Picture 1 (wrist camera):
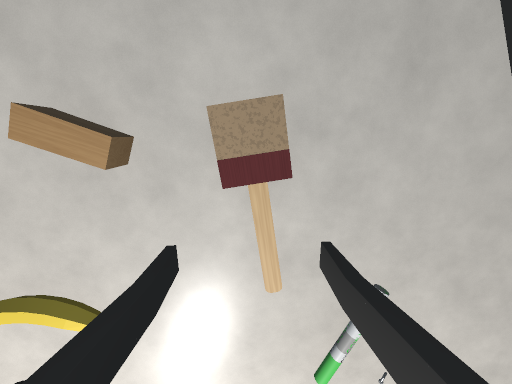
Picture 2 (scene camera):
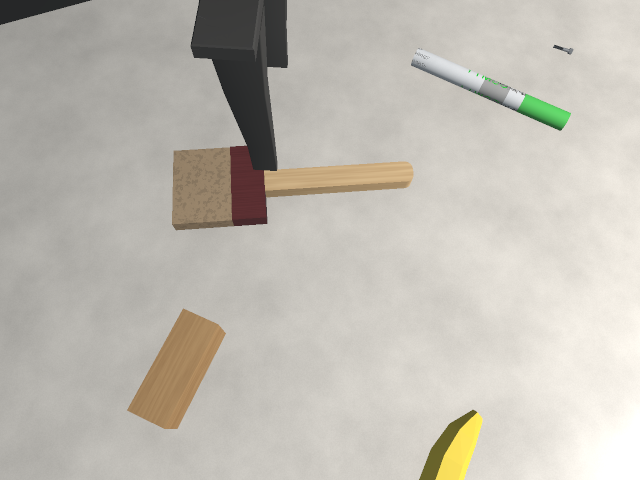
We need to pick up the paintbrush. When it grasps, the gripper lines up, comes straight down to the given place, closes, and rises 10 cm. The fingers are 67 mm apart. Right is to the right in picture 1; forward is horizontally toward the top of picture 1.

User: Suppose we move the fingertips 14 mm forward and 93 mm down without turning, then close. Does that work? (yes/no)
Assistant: no

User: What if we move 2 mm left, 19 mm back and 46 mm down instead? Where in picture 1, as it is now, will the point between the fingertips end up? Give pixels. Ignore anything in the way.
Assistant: (246, 245)

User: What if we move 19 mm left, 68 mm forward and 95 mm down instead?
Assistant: (224, 118)

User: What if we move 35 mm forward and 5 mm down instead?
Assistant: (250, 180)

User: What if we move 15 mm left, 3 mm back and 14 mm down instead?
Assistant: (221, 247)

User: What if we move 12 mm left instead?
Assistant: (223, 256)

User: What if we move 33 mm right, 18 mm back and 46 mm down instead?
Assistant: (296, 243)

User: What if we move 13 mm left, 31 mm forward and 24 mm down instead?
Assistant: (225, 181)

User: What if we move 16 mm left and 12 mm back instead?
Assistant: (216, 279)
